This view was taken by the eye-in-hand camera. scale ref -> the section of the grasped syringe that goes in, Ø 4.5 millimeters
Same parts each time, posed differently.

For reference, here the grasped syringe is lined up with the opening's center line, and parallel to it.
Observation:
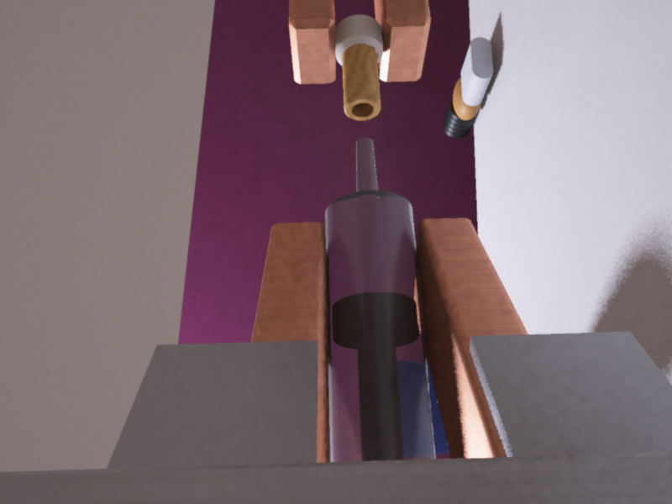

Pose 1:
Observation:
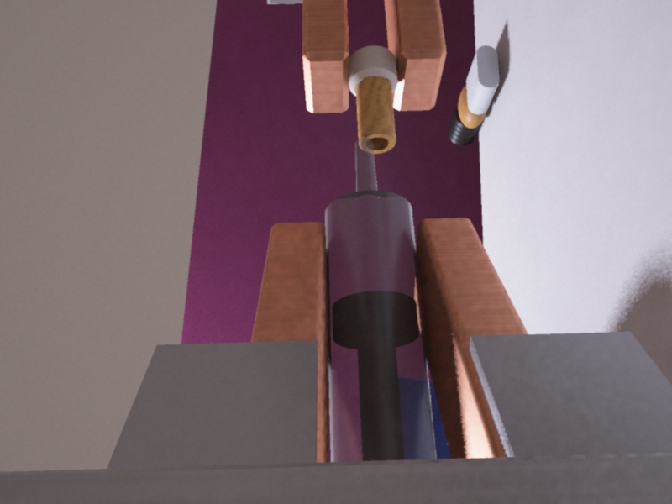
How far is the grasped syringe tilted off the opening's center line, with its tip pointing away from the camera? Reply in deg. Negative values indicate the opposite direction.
1.1
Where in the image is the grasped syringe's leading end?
x=363, y=143
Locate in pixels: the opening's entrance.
x=377, y=143
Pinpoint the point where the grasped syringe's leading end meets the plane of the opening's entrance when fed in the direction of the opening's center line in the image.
x=363, y=140
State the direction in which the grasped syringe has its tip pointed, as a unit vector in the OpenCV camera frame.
[-0.03, -0.90, 0.44]

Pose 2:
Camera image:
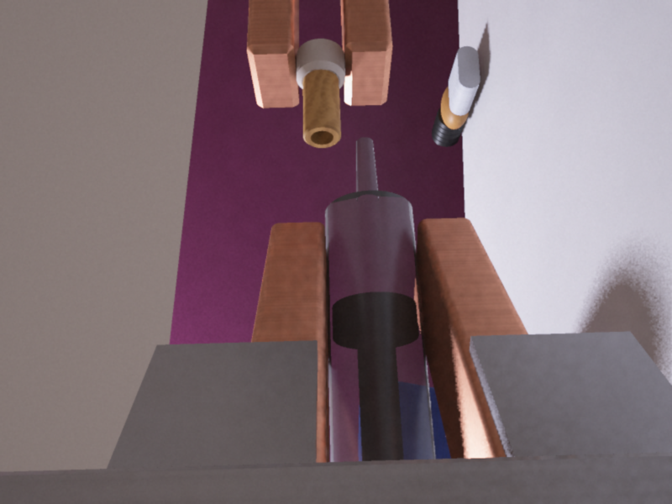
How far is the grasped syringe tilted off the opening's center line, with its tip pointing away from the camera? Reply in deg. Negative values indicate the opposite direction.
0.0
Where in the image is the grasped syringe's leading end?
x=364, y=142
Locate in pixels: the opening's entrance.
x=322, y=137
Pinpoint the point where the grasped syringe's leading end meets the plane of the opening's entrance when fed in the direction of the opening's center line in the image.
x=364, y=138
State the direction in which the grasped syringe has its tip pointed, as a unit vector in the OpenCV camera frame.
[-0.03, -0.90, 0.43]

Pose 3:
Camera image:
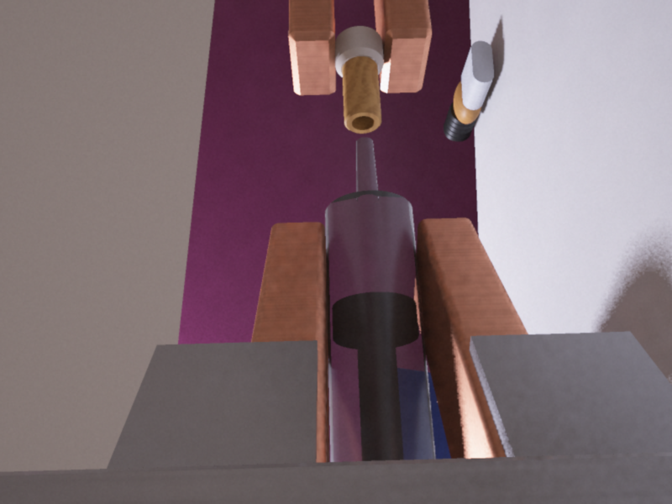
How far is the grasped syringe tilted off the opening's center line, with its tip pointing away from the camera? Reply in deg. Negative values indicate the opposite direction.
0.1
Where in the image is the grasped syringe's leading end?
x=364, y=142
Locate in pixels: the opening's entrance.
x=363, y=123
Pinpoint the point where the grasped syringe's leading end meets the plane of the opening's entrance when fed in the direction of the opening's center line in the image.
x=363, y=123
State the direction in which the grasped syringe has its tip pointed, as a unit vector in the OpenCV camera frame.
[-0.03, -0.90, 0.43]

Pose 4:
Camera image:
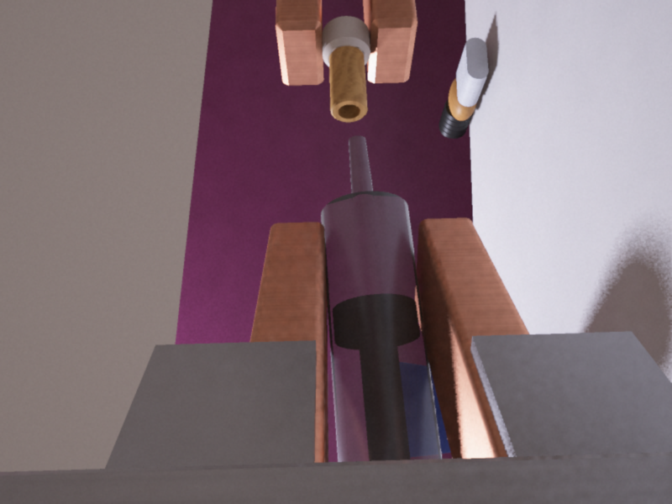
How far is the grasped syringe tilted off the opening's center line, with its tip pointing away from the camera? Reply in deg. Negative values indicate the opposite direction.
-1.9
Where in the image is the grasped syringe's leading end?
x=357, y=140
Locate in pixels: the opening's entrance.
x=349, y=111
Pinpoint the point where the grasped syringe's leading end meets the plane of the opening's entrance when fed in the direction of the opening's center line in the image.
x=355, y=108
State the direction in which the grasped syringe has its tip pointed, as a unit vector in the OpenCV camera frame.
[-0.07, -0.91, 0.40]

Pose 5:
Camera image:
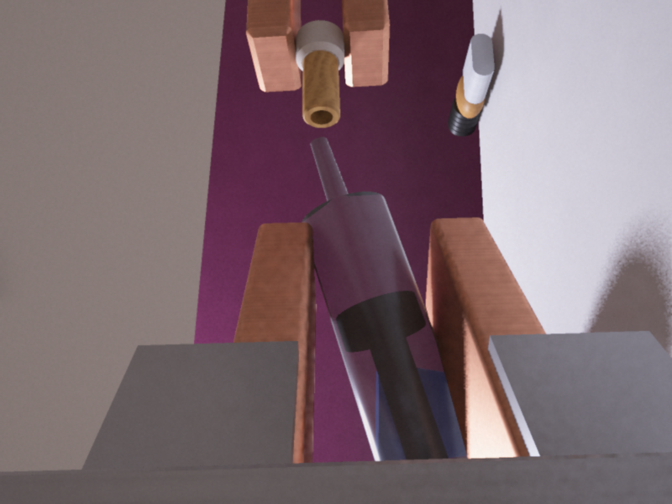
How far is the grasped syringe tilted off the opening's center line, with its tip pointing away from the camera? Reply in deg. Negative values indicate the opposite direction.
-4.7
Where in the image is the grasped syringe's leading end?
x=318, y=142
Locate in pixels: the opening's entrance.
x=321, y=117
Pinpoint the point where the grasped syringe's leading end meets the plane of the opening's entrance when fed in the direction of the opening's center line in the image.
x=318, y=113
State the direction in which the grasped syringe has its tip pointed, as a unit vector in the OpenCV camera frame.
[-0.30, -0.90, 0.33]

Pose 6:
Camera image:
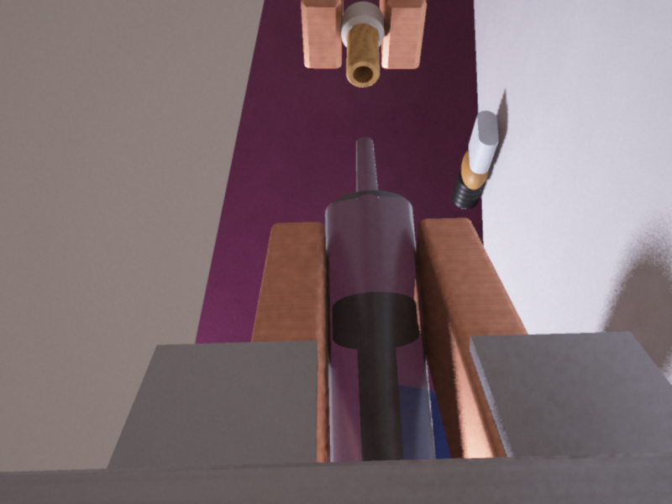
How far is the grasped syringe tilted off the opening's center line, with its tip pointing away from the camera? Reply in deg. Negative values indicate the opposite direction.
-11.4
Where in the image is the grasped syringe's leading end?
x=364, y=142
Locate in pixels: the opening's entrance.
x=363, y=74
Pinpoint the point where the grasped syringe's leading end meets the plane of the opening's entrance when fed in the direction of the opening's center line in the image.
x=363, y=67
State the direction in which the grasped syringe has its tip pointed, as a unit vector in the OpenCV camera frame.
[-0.03, -0.90, 0.43]

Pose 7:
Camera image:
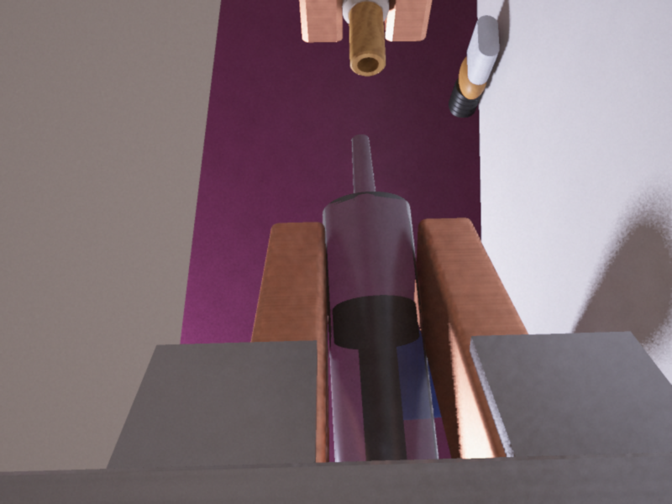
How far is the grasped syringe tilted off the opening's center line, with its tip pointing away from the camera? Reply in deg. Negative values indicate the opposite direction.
-1.8
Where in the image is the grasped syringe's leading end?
x=360, y=139
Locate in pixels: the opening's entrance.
x=368, y=65
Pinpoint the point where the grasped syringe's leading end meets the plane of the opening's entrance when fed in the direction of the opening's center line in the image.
x=357, y=63
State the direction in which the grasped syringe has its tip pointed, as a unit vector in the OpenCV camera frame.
[-0.05, -0.92, 0.38]
